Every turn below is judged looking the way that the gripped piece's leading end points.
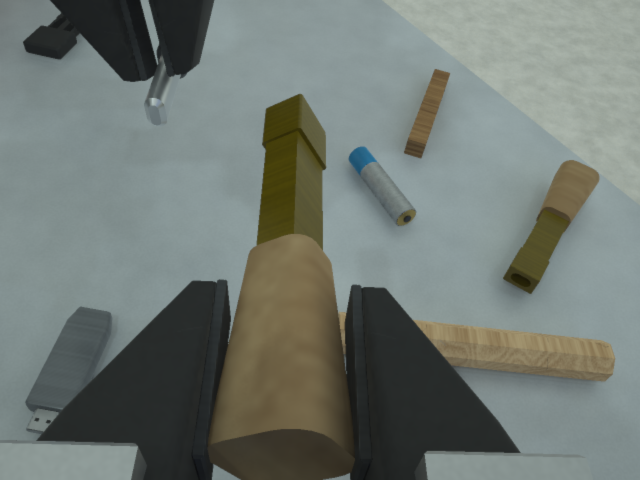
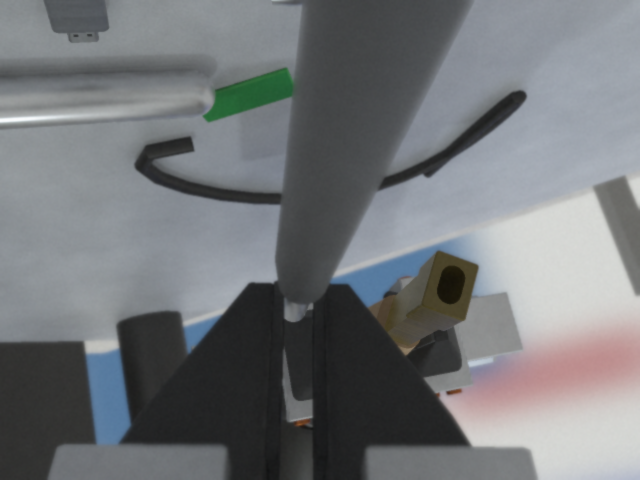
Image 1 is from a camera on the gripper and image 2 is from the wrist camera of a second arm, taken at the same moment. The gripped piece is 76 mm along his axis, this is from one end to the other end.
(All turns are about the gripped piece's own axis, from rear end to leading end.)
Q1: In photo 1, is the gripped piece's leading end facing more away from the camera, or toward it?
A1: away
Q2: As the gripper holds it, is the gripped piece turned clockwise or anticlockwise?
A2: anticlockwise
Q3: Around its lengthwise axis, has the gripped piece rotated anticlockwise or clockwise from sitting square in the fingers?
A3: anticlockwise
